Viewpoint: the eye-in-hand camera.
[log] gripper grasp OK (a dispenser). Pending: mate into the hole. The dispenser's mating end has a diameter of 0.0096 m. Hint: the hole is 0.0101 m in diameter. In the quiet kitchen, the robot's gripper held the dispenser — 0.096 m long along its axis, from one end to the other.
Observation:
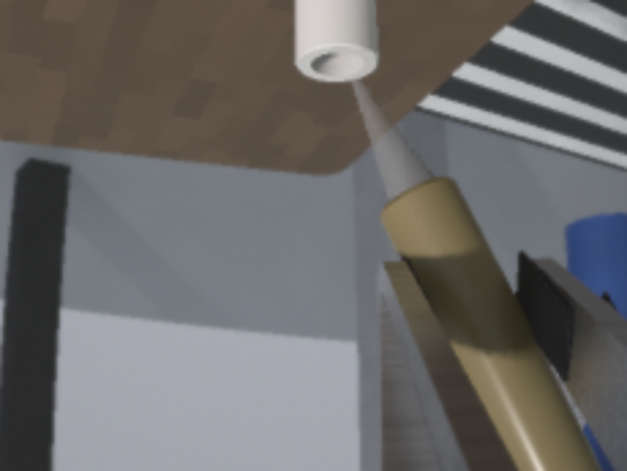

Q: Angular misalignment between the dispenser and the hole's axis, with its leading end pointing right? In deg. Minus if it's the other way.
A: -24
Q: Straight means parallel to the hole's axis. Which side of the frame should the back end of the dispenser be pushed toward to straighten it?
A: Left
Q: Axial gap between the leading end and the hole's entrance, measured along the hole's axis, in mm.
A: 3 mm
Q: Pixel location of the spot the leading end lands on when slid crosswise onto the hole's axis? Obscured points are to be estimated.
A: [337, 77]
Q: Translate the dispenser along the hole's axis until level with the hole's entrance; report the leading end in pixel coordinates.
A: [355, 67]
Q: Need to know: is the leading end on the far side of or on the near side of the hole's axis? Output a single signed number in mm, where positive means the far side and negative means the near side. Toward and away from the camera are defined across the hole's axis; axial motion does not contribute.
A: 1
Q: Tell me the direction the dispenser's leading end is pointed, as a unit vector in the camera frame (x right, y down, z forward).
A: [-0.40, -0.85, 0.35]
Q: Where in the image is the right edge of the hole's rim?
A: [364, 63]
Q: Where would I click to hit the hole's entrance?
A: [337, 64]
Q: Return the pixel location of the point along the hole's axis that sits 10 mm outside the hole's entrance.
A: [339, 113]
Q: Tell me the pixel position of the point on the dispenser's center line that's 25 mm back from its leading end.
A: [415, 194]
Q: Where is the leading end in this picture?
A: [355, 80]
